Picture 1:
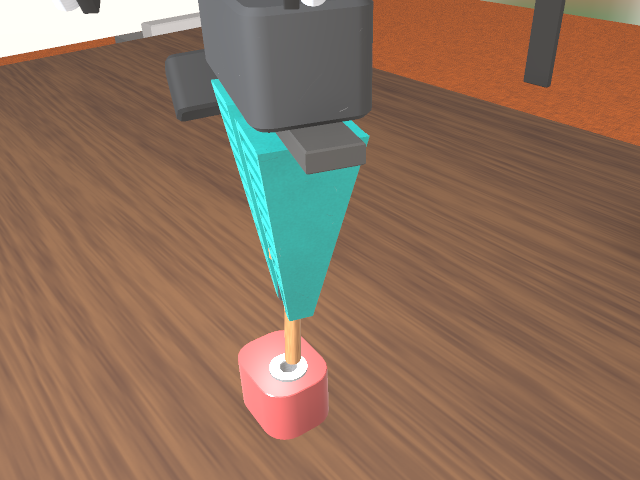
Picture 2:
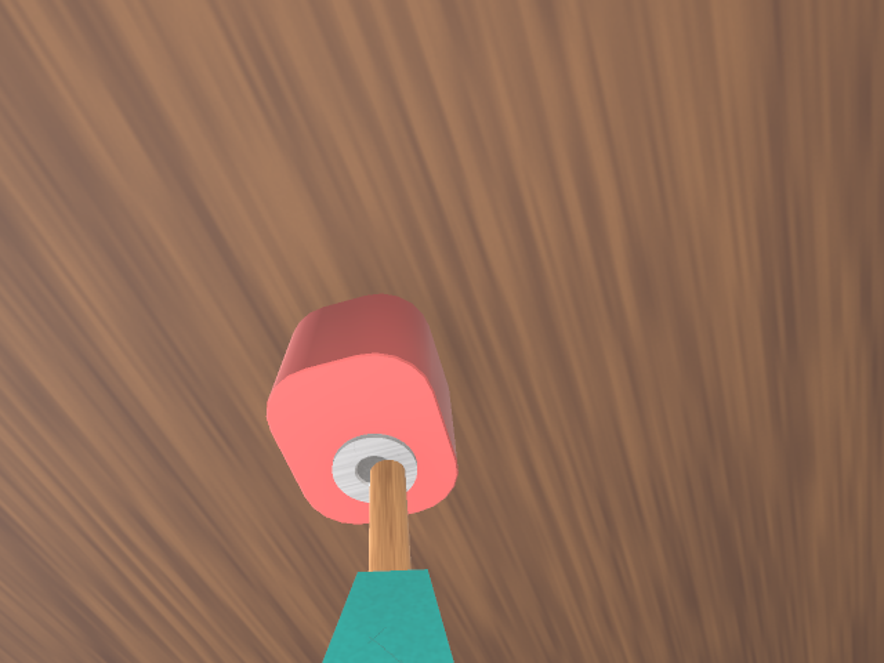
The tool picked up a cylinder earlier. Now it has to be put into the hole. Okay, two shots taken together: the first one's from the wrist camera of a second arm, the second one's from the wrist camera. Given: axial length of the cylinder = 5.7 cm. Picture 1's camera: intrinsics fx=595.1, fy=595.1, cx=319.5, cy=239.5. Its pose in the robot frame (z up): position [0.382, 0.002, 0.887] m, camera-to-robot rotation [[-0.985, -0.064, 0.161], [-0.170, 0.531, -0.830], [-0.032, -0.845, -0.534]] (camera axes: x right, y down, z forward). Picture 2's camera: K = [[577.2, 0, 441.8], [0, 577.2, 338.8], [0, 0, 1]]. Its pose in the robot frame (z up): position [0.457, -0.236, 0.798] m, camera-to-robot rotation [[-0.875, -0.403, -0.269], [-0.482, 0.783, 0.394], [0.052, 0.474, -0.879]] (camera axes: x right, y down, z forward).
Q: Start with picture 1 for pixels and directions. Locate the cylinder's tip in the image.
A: (292, 359)
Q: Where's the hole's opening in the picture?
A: (288, 366)
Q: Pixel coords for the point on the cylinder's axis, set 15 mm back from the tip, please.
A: (292, 331)
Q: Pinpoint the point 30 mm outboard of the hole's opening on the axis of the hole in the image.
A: (283, 308)
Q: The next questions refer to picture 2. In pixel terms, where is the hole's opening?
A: (374, 471)
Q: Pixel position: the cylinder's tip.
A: (387, 471)
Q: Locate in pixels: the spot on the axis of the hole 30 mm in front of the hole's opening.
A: (363, 618)
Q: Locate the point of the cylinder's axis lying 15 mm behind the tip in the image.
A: (389, 537)
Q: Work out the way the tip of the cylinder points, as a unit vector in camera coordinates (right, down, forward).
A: [-0.10, -0.49, 0.87]
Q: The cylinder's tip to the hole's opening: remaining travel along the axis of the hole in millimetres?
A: 1.6 mm
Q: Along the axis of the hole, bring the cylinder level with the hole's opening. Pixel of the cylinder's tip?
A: (388, 465)
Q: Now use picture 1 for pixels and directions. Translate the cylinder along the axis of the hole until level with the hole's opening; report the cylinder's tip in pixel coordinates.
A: (293, 362)
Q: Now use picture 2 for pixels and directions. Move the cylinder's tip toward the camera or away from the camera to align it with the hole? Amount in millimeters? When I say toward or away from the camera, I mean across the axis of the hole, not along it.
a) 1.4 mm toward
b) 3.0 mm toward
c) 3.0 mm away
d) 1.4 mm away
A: d
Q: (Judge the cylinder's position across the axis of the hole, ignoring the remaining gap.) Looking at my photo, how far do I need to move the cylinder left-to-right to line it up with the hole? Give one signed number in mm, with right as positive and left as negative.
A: -2.3 mm
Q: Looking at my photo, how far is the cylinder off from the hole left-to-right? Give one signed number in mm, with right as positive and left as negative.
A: +2.3 mm
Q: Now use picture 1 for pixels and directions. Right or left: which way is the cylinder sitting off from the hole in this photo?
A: right
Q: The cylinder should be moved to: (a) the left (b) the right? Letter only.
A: a
